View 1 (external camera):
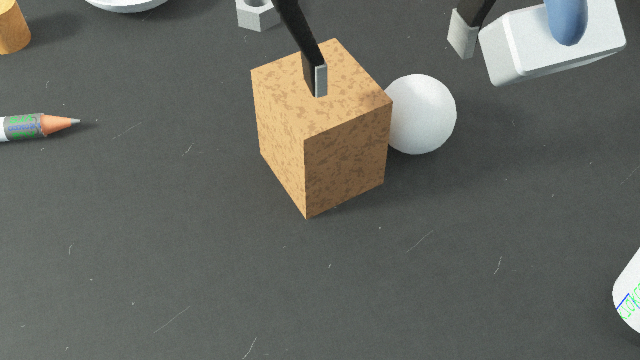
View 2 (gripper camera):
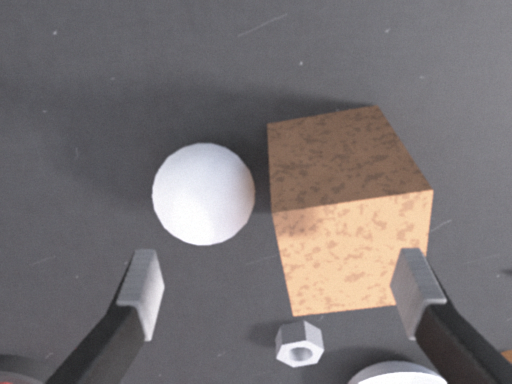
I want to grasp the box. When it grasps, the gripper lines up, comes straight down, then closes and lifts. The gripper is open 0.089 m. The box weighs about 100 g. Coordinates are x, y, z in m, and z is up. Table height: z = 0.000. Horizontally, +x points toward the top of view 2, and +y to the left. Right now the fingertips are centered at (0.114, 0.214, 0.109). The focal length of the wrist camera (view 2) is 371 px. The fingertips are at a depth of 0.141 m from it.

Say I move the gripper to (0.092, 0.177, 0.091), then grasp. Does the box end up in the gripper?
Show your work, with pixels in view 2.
Open fingertips: (258, 273) and (453, 271)
Their height above the table: 0.091 m
Way in: clear.
Between the pads: nothing. They close 0.006 m short of it.
Answer: No
